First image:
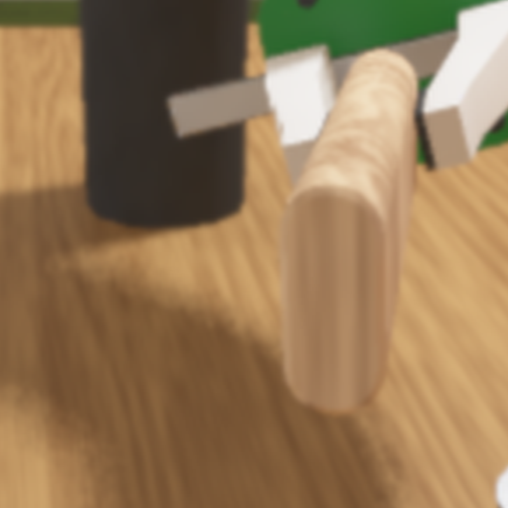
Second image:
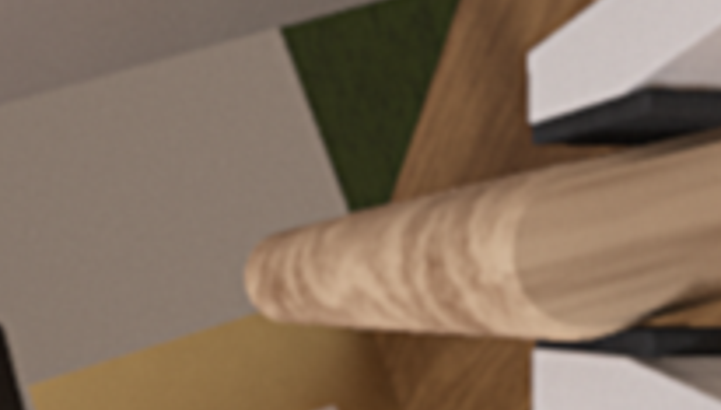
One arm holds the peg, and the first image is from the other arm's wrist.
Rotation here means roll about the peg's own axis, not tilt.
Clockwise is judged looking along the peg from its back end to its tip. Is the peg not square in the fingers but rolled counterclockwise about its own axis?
Yes
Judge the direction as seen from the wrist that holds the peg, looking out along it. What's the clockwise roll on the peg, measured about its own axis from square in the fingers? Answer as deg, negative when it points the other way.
-14
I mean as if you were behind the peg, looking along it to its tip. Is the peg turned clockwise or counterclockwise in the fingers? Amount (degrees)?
14 deg counterclockwise
